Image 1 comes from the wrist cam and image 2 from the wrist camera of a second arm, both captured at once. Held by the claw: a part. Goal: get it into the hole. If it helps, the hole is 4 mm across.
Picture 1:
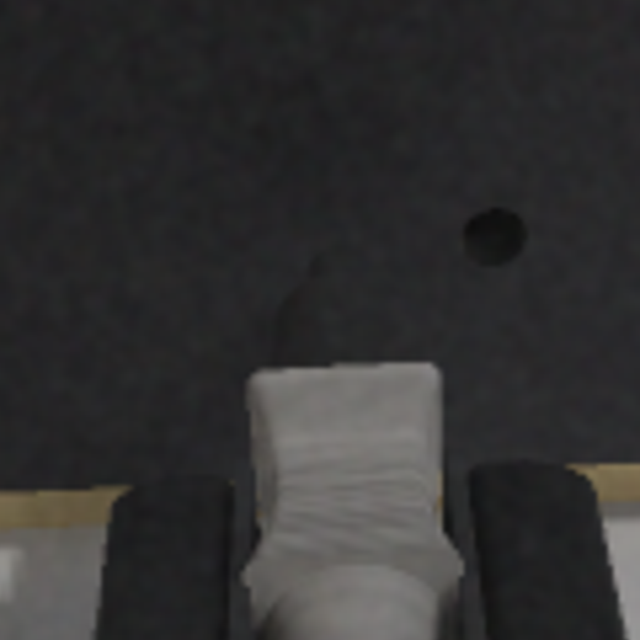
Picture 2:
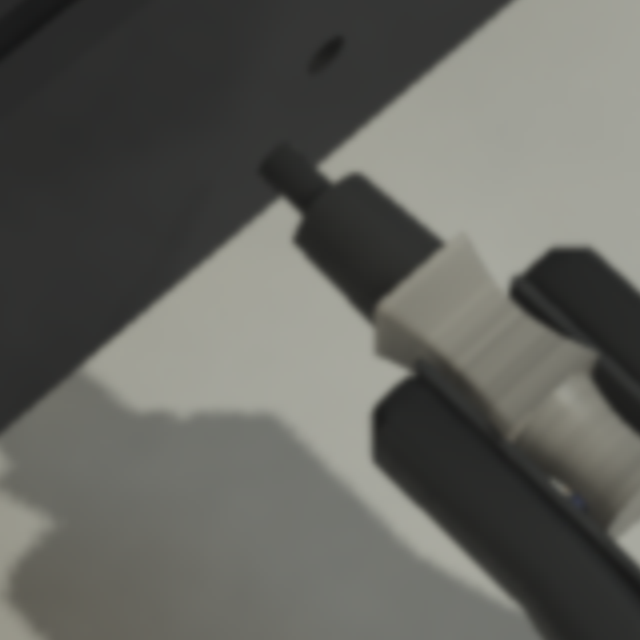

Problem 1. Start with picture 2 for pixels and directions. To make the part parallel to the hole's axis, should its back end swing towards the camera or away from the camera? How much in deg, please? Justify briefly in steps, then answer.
If it were straight, the part would be seen about 70° from end-on
It's seen about 70° from end-on
Its back end leans 70 - 70 = 0°
So: 0°
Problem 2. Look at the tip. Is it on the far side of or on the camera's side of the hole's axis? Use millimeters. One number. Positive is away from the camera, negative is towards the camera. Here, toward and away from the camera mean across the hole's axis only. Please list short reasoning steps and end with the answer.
Picture 2: tip at (273, 158), hole at (325, 55)
Picture 1: tip at (337, 272), hole at (494, 238)
Let g be the gap along the axis, d the offset away from picture 2's camera, and s the offset downward in picture 2
s ≈ 8.7 mm
In picture 2 it looks 2.5 mm out along the axis: 0.93 g + 0.36 d - 0.01 s = 2.5
In picture 1 it looks 0.0 mm out along the axis: 0.52 g + 0.84 d + 0.14 s = 0.0
Solving: g = 4.4 mm, d = -4.2 mm
So: -4.2
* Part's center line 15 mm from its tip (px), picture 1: (345, 430)
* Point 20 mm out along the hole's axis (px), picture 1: (529, 443)
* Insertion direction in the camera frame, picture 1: [0.01, -0.71, 0.70]
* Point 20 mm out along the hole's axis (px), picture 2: (503, 219)
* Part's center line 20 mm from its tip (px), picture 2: (455, 328)
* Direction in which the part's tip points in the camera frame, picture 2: [-0.69, -0.65, 0.32]
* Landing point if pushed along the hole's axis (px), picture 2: (236, 123)
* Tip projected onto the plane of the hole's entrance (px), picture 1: (335, 234)
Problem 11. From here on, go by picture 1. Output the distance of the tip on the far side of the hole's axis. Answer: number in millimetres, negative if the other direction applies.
-1.7
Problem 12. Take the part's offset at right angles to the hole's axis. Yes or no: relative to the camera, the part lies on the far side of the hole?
No
